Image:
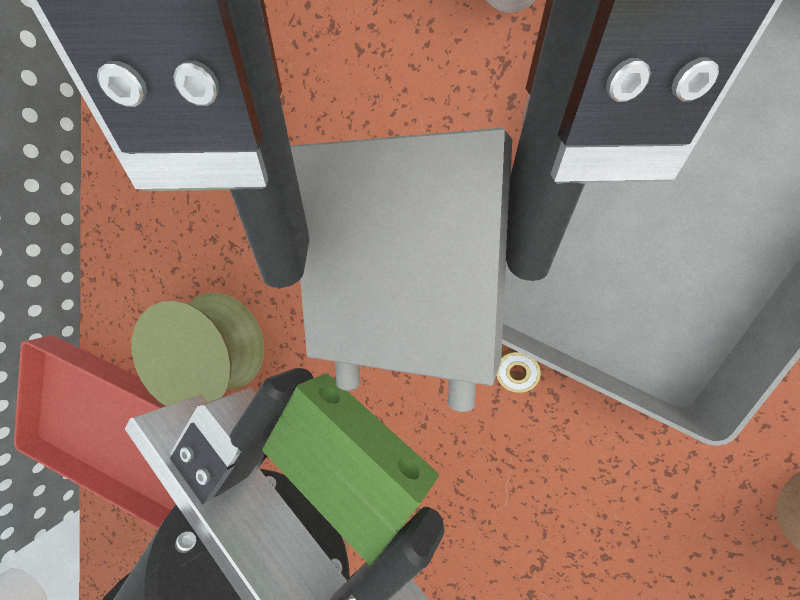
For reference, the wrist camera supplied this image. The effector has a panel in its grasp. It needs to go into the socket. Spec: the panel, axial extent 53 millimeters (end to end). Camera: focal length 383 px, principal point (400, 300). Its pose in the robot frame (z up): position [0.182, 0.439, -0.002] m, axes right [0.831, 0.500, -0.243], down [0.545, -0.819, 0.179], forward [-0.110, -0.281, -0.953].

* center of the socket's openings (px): (367, 430)
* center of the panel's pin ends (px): (401, 395)
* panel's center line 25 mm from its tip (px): (399, 287)
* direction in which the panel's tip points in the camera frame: [0.02, 0.97, 0.25]
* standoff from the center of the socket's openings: 16.4 mm
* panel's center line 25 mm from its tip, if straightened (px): (462, 305)
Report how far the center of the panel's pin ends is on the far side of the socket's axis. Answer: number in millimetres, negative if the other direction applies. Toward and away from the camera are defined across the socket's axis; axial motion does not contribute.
-5.1
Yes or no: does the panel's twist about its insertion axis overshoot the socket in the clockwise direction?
No
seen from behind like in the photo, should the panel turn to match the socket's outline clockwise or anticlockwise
clockwise
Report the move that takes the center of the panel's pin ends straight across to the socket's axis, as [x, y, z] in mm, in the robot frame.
[-2.2, 0.1, -5.1]
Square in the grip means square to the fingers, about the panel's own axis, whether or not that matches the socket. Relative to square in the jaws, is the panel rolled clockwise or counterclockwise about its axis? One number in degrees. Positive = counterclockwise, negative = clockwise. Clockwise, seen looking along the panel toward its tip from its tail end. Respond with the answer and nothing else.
-24
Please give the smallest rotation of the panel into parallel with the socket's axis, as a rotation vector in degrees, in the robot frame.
[-3, 1, -31]
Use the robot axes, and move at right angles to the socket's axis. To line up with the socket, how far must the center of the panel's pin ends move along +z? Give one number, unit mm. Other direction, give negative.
-5.1
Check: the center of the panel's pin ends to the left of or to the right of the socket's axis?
right
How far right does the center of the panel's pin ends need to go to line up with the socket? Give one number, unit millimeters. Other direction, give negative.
-2.3
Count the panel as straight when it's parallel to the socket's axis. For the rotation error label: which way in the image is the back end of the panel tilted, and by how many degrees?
Left, 31°
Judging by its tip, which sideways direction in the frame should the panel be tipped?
Left
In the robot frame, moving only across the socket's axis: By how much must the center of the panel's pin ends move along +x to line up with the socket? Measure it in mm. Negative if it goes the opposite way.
-2.2
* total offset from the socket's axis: 5.6 mm
